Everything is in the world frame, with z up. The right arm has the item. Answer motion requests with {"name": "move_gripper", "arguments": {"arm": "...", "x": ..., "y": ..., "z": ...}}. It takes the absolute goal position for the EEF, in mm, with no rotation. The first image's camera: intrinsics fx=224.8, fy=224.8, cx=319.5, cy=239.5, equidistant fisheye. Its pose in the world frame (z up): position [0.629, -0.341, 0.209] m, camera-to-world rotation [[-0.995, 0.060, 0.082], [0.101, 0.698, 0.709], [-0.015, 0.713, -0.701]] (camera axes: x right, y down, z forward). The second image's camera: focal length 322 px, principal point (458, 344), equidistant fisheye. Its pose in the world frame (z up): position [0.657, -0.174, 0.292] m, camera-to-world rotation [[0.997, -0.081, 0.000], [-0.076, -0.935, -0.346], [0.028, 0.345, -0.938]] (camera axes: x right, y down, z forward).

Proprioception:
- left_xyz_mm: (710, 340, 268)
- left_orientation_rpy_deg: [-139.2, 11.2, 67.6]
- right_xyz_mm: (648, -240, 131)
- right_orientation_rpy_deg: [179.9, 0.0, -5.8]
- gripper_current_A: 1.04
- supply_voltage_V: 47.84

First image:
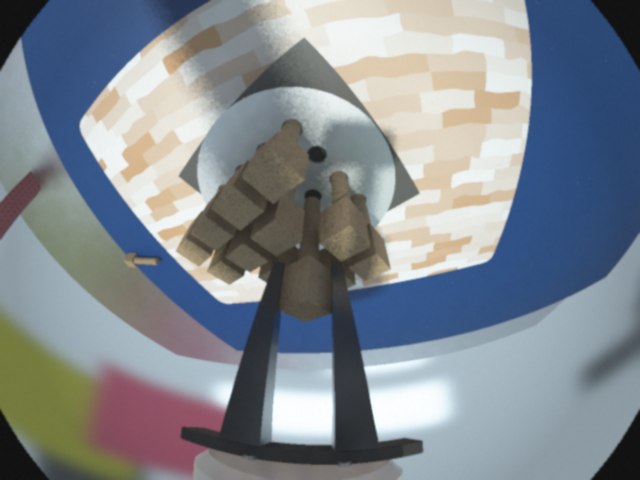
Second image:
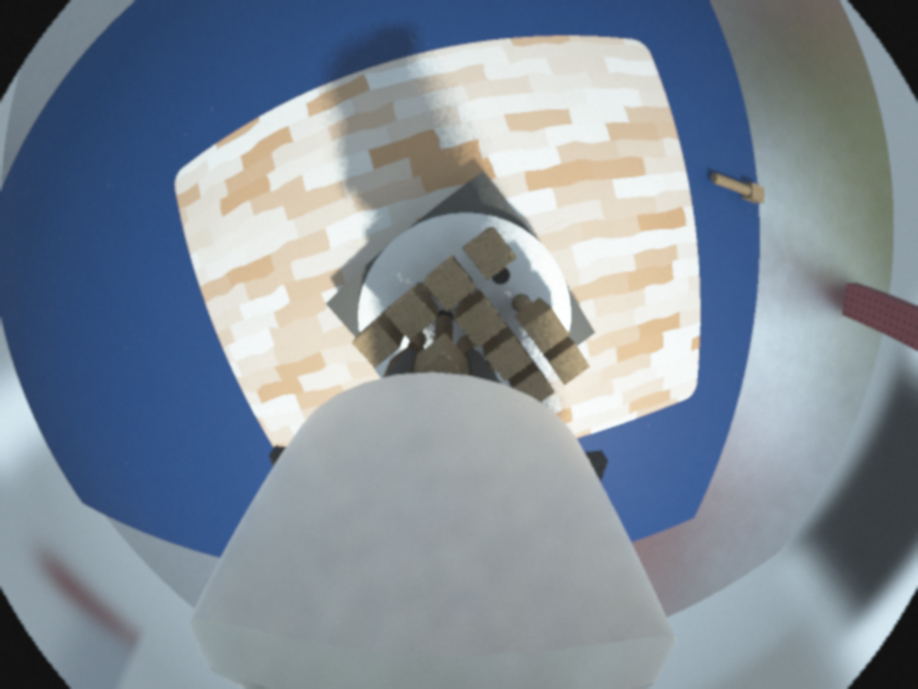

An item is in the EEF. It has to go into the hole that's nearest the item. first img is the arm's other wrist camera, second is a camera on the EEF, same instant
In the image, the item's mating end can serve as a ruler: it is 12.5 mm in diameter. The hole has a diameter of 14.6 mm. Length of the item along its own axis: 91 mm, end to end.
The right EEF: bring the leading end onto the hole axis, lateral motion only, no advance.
{"name": "move_gripper", "arguments": {"arm": "right", "x": 648, "y": -239, "z": 131}}
